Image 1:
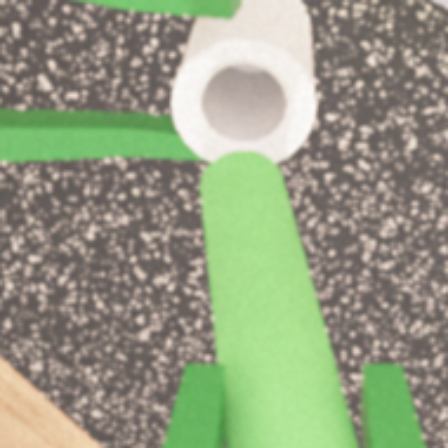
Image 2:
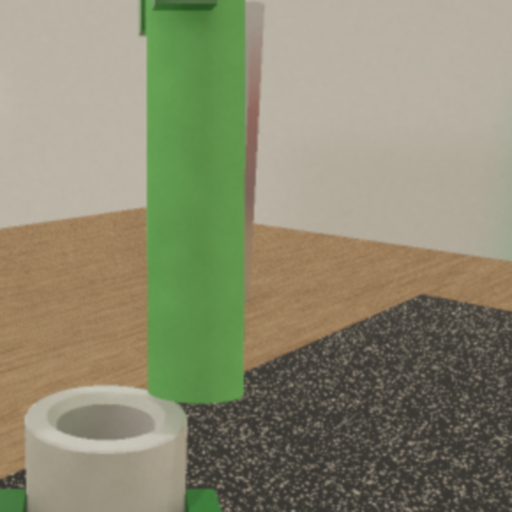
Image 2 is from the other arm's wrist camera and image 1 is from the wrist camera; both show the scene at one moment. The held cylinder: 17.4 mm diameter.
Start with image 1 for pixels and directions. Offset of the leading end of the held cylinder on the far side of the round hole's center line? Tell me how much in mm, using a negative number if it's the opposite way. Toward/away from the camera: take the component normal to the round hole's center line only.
+16
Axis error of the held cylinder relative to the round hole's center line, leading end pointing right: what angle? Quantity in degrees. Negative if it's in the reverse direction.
-8
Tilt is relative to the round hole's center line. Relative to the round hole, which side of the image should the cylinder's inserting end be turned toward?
Right
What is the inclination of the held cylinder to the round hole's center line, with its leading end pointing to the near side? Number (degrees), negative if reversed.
-1
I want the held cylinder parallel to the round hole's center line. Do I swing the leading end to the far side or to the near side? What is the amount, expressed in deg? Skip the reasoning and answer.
Near side, 1 deg
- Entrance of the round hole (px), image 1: (243, 107)
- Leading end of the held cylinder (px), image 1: (241, 186)
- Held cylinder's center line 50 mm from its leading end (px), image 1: (271, 339)
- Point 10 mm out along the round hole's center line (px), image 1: (240, 128)
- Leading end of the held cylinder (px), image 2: (195, 391)
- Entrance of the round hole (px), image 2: (105, 414)
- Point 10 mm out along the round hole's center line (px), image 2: (105, 362)
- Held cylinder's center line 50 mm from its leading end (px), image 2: (195, 113)
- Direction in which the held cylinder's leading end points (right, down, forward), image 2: [0.01, 1.00, 0.06]
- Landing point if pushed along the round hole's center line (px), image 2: (194, 413)
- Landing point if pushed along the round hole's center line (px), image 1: (243, 176)
